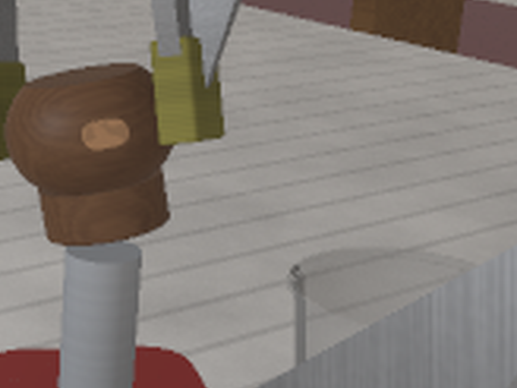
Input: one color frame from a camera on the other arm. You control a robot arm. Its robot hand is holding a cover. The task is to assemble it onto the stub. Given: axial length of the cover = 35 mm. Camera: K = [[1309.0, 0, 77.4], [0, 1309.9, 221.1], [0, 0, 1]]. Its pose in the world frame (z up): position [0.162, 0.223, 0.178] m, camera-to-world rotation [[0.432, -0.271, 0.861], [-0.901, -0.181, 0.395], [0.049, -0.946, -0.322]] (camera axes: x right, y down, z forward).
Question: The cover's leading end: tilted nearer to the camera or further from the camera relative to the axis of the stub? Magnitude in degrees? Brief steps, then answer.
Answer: If it were straight, the cover would be seen about 71° from end-on
It's seen about 76° from end-on
Its tail end leans 76 - 71 = 5° further from the camera, so its leading end points nearer to the camera
So: 5° nearer

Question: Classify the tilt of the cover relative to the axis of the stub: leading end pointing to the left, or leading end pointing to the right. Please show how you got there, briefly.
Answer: Leading end at (108, 227)
30 mm back along its center line: (85, 96)
If it were straight, that would be at (116, 96)
The difference has a component of 30.5 px to the left
At about 4.59 px/mm, that's 30.5 / 4.59 = 6.6 mm
Its tail end leans asin(6.6 / 30) = 13° that way, so its leading end points to the right
So: Right

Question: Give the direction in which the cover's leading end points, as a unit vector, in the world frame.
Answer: [0.02, -0.23, -0.97]

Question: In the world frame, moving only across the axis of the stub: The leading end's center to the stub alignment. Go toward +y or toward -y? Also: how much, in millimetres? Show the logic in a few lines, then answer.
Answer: Move to the right ≈ -0.7 mm, along [0.40, -0.92, 0.00]
Move further from the camera ≈ -3.0 mm, along [0.92, 0.40, 0.00]
y: -0.7 × -0.92 + -3.0 × 0.4 = -0.6 mm
So: 0.6 mm -y

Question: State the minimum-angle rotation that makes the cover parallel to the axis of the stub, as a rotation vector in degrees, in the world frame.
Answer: [13, 1, 0]
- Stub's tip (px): (103, 249)
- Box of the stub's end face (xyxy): [65, 237, 141, 263]
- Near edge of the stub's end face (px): (102, 263)
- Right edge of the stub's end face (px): (142, 252)
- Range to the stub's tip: 29.2 cm
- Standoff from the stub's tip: 4.4 mm
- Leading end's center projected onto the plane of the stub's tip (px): (107, 245)
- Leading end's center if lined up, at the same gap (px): (104, 231)
